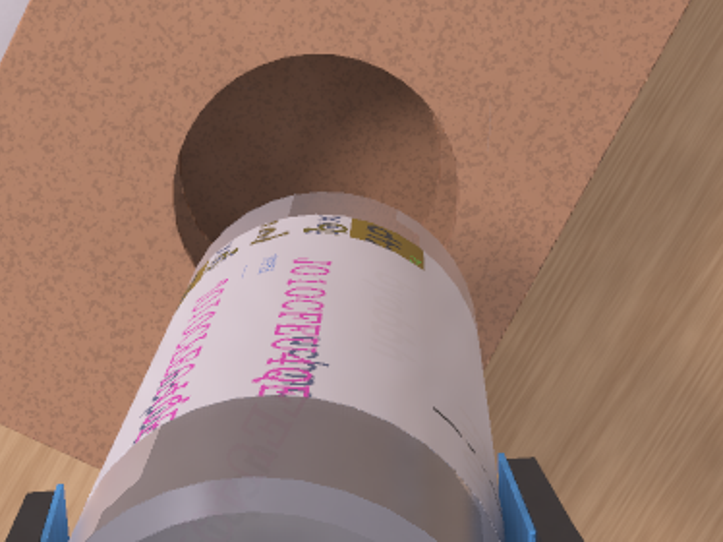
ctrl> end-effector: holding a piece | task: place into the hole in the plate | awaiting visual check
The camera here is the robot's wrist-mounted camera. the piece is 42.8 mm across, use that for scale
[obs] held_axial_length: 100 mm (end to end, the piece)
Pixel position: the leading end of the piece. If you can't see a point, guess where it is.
(328, 329)

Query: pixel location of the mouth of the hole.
(316, 195)

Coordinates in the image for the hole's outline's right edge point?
(457, 172)

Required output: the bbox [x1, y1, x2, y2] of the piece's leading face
[198, 202, 461, 450]

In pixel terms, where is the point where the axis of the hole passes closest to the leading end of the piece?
(327, 259)

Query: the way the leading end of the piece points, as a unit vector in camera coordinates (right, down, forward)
[0.10, -0.20, 0.97]

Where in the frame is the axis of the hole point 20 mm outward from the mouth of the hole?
(322, 229)

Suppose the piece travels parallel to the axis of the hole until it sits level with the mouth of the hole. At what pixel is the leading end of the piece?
(317, 255)

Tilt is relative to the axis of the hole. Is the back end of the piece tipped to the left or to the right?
left

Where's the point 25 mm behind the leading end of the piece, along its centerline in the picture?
(317, 401)

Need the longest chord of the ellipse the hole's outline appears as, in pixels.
286

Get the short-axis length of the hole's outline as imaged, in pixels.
275

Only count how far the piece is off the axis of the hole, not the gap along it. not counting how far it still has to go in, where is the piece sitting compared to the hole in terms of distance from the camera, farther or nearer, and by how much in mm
farther, 10.5 mm
